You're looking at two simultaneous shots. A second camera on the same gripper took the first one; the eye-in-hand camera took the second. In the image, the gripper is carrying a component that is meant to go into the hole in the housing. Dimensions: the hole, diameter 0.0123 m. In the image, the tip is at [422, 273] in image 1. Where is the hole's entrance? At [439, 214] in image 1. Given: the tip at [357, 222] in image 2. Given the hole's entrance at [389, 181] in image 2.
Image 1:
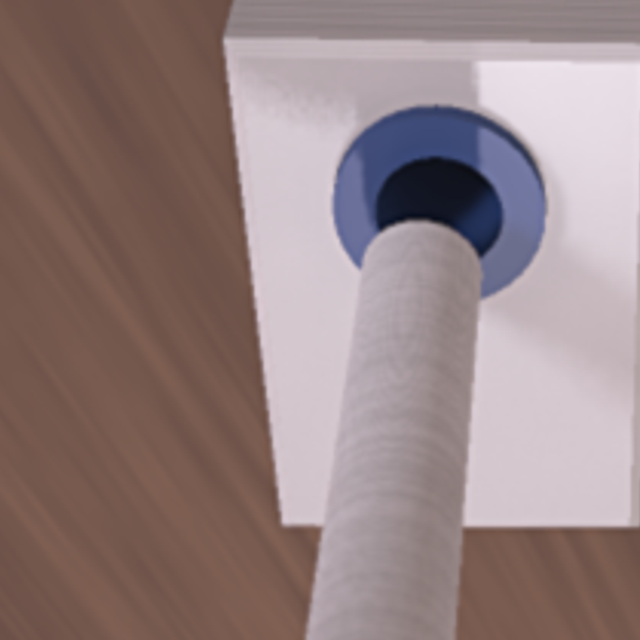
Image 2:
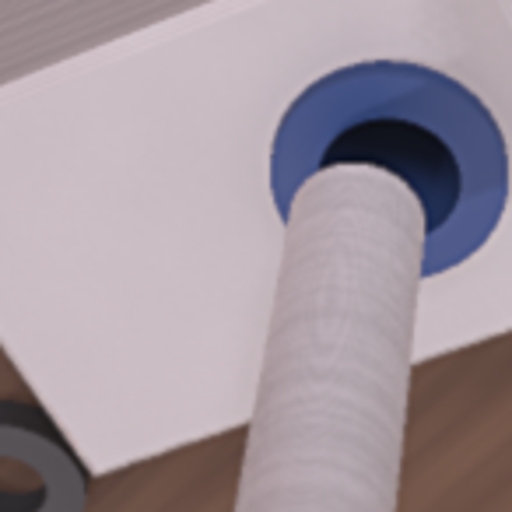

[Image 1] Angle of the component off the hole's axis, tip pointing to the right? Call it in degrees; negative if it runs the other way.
+0.5
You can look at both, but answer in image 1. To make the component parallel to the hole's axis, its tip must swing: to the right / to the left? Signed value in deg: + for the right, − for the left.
-0.5
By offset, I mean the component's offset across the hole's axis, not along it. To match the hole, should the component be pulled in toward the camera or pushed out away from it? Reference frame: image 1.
Pulled in
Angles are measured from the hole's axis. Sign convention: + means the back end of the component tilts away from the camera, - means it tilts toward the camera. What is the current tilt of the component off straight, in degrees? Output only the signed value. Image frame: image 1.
+2.2
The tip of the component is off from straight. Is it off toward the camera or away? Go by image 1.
toward
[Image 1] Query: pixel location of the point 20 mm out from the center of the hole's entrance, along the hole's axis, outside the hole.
[429, 331]
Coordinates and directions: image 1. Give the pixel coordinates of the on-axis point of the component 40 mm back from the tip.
[390, 557]
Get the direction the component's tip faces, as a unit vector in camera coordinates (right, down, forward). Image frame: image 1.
[-0.01, -0.71, 0.70]
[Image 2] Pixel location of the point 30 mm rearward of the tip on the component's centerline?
[324, 447]
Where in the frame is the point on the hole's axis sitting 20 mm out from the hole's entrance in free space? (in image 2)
[381, 316]
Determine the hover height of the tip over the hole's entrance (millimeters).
7.2 mm
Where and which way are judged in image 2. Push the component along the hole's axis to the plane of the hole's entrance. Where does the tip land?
[360, 176]
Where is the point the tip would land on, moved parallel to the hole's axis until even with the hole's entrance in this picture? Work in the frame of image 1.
[426, 233]
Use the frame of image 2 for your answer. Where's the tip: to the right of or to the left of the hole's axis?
Left
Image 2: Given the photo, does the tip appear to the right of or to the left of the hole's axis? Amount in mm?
Left, 2.4 mm
